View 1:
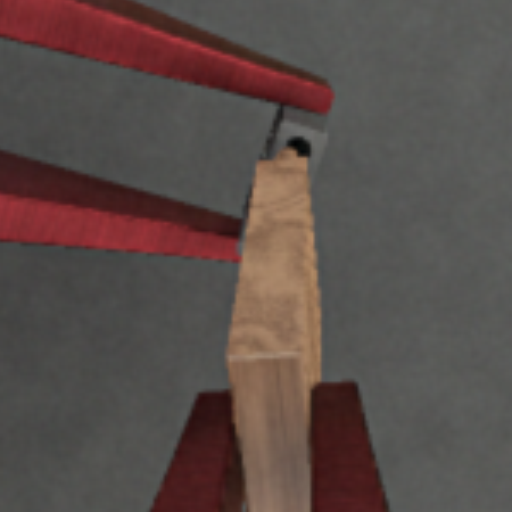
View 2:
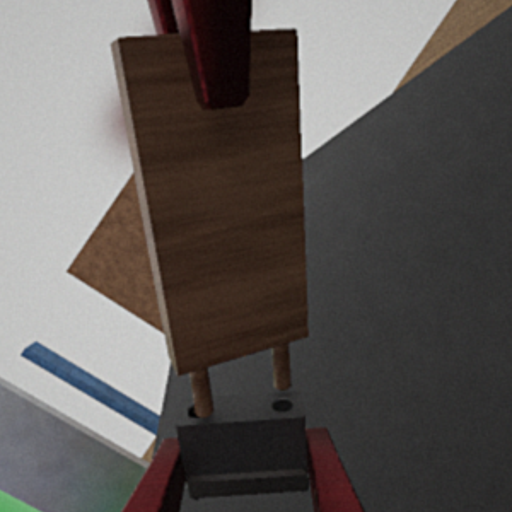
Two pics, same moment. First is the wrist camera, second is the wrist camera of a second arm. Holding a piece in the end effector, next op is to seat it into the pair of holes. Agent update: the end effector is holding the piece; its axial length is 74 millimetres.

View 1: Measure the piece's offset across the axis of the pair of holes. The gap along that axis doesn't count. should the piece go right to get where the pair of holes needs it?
no
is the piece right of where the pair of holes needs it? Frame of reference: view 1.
yes
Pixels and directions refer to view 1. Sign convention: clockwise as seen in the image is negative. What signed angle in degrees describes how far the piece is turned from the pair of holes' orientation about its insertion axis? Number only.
23
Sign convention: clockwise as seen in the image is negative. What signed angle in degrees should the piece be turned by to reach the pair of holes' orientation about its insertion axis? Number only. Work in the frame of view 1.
-23
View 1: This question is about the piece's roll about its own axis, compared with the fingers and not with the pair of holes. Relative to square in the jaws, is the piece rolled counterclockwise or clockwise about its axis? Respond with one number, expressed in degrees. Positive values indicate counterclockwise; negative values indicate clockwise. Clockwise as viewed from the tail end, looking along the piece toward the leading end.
0
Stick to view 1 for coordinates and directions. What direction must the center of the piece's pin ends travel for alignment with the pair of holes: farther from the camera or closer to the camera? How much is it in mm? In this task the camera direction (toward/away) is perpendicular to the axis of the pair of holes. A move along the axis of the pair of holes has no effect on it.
closer, 1.7 mm
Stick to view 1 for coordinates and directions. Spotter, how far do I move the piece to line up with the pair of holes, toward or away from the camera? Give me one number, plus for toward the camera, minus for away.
+1.7 mm
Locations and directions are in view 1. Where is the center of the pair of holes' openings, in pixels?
x=281, y=195
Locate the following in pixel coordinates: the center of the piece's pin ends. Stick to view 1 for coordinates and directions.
x=291, y=205
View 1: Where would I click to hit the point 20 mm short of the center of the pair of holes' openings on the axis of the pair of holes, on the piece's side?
x=278, y=241
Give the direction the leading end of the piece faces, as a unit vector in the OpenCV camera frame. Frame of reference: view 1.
[0.01, -0.30, 0.96]
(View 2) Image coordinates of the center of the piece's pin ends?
x=245, y=399
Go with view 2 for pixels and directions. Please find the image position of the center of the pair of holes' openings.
x=240, y=407
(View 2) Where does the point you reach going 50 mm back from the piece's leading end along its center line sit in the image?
x=221, y=181
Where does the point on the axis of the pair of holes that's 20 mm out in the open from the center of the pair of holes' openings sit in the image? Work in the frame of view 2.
x=230, y=330
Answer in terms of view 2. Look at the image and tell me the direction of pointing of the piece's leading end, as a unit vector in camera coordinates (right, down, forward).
[0.08, 0.90, 0.42]
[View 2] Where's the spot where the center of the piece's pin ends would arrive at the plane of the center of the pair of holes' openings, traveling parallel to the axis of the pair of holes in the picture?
x=245, y=400
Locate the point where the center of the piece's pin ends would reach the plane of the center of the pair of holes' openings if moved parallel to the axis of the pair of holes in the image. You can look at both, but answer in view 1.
x=291, y=205
